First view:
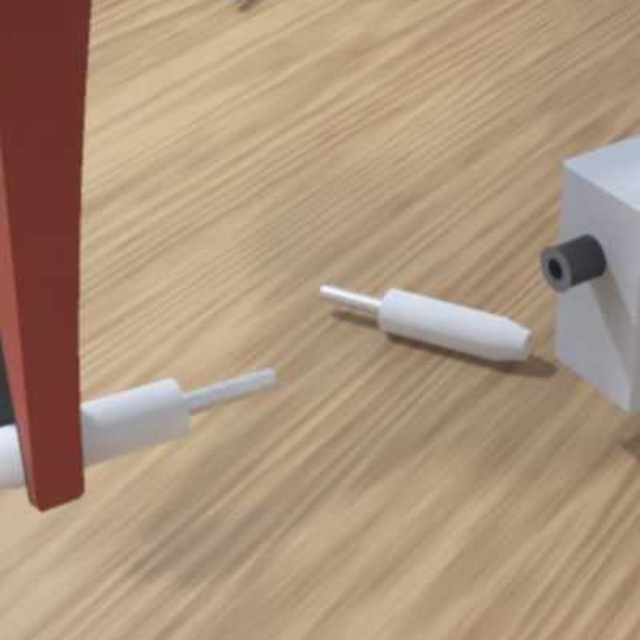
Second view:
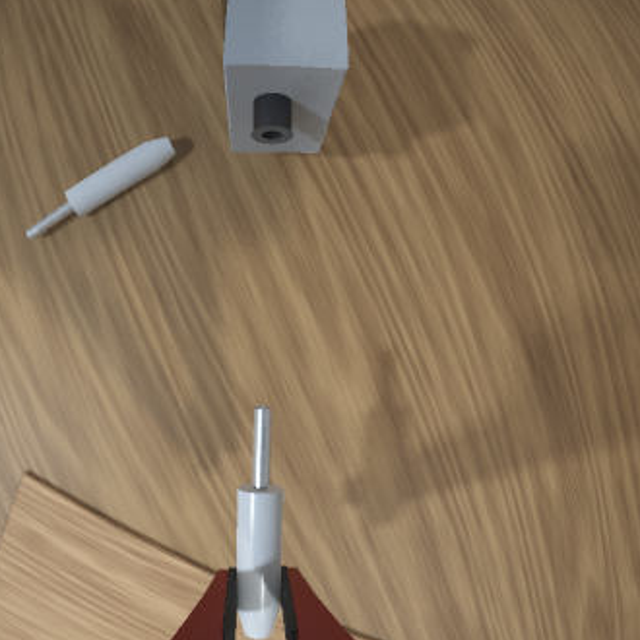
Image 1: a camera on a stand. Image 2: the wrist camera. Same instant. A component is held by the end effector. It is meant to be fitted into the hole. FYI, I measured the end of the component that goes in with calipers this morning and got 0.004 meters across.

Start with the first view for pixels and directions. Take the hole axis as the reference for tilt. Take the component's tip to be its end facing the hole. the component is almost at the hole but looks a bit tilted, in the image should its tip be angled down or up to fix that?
its tip should be angled up.

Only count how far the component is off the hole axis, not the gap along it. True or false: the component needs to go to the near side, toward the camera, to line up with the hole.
True
